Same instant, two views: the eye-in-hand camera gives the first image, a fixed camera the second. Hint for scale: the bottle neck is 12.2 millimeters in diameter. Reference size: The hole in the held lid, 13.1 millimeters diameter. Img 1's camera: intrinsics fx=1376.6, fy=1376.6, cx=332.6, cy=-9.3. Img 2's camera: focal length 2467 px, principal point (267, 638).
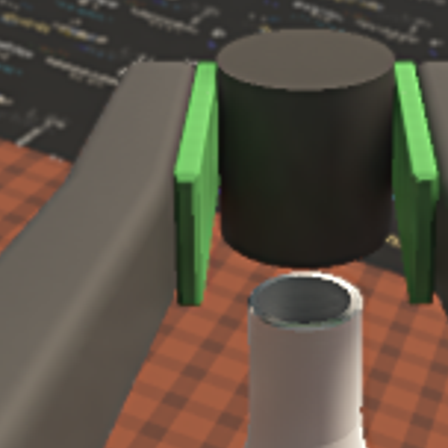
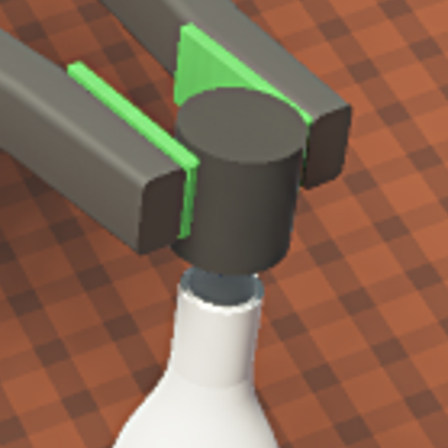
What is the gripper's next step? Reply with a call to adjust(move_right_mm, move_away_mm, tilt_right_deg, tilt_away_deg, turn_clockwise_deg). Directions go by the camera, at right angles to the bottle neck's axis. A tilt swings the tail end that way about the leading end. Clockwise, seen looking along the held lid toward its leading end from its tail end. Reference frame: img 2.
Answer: adjust(0.2, -0.1, 0, 0, 0)
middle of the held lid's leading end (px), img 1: (305, 229)
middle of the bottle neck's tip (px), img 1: (304, 298)
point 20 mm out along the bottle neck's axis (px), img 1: (304, 126)
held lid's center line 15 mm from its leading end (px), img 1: (305, 96)
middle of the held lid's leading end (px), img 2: (227, 238)
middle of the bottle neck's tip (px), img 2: (222, 285)
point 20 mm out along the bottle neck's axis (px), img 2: (237, 170)
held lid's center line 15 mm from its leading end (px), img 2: (239, 149)
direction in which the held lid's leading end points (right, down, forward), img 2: [-0.12, 0.69, 0.71]
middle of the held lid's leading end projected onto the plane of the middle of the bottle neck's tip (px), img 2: (220, 285)
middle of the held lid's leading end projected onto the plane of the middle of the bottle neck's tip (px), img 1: (305, 299)
